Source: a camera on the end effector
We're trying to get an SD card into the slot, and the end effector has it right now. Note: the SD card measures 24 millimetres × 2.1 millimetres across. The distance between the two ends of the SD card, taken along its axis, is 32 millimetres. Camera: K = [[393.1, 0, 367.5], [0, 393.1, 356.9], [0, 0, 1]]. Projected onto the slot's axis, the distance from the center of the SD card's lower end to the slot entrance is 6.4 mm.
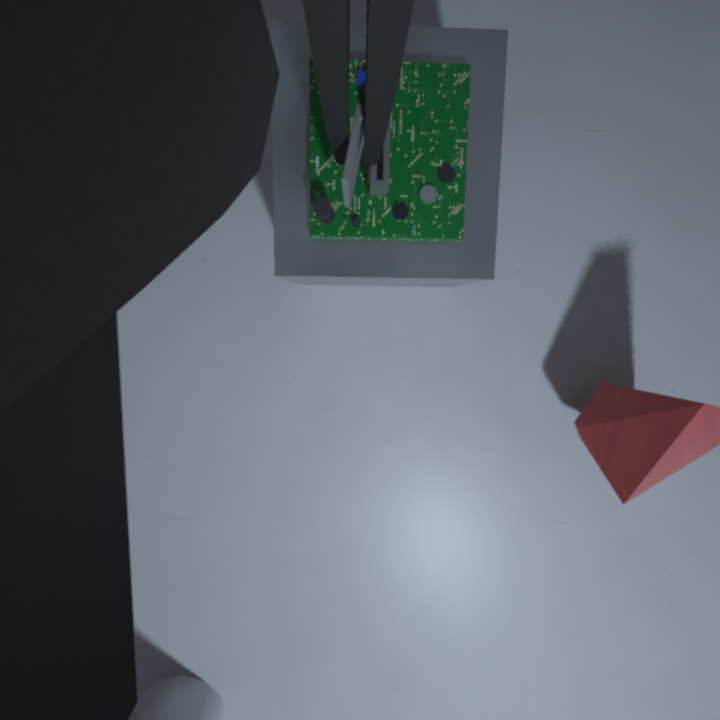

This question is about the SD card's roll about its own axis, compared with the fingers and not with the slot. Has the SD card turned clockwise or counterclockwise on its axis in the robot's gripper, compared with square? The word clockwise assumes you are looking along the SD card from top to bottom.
clockwise
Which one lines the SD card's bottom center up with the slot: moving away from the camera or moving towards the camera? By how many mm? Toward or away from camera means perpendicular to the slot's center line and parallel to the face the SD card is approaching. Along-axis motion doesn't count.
away, 13.3 mm
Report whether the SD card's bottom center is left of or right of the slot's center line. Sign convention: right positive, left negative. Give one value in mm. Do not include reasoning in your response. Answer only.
-8.7
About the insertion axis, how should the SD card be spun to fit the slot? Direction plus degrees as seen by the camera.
CCW 12°
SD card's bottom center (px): (354, 173)
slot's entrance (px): (380, 144)
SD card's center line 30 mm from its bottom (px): (354, 139)
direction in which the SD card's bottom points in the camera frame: [-0.03, -0.13, 0.99]
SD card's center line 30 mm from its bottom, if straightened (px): (354, 139)
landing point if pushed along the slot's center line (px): (354, 179)
